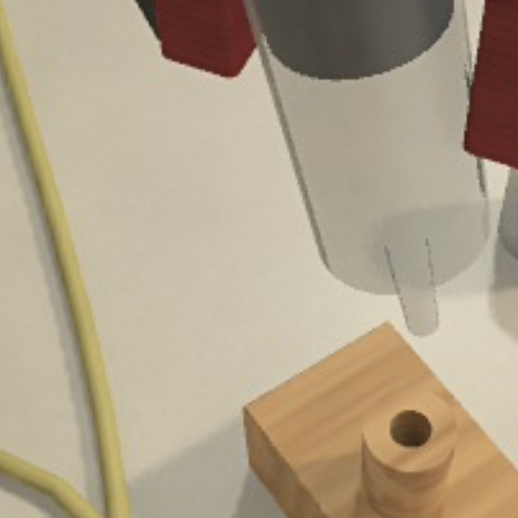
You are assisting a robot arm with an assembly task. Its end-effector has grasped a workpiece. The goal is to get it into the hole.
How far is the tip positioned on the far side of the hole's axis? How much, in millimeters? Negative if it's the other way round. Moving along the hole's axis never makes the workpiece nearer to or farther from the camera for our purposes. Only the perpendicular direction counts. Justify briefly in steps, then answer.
Tip at (423, 324), hole at (410, 429)
Gap along the axis ≈ 28.0 mm
Pushed straight in, it lands at (408, 433)
Its miss has a component of 5.0 px toward the camera
Scale that way ≈ 6.32 px/mm
Offset = 5.0 / 6.32 = 0.8 mm
Final answer: -0.8

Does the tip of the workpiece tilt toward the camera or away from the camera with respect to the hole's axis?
toward

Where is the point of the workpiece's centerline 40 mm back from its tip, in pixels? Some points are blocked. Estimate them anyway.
(366, 55)

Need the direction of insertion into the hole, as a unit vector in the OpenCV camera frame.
[0.00, 0.51, 0.86]

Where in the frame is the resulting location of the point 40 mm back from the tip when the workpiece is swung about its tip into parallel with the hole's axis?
(456, 78)

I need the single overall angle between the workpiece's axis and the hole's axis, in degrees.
13 degrees
